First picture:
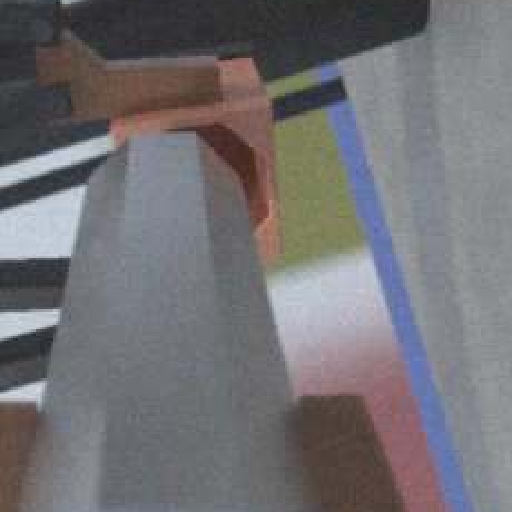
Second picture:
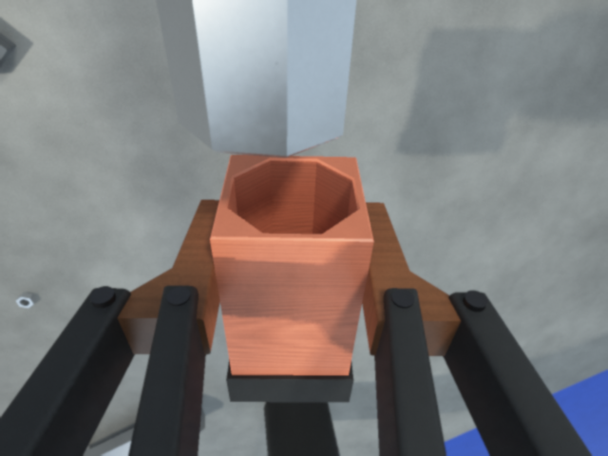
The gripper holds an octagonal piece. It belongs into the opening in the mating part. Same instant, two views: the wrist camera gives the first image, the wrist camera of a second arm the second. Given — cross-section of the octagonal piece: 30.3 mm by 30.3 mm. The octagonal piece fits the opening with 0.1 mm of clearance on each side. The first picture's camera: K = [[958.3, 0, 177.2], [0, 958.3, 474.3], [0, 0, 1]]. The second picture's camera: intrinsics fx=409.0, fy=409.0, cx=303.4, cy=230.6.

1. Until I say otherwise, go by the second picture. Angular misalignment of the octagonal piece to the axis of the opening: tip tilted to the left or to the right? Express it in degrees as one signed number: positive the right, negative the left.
0

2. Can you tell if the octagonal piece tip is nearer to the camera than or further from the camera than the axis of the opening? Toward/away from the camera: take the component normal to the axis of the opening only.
nearer

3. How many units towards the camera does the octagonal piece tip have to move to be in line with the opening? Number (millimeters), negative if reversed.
-7.3
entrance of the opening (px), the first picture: x=200, y=196
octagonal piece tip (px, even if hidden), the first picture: x=164, y=208
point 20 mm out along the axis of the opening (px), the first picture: x=203, y=226
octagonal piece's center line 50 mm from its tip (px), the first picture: x=166, y=309
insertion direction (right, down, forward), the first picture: [-0.02, -0.55, 0.83]
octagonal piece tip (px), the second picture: x=265, y=118
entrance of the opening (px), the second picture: x=293, y=191
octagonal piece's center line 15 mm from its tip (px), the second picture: x=263, y=36
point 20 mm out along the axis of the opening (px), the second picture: x=294, y=114
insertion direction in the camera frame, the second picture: [-0.03, 0.76, 0.65]
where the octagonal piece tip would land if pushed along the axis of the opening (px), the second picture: x=268, y=210
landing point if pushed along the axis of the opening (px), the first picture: x=163, y=176
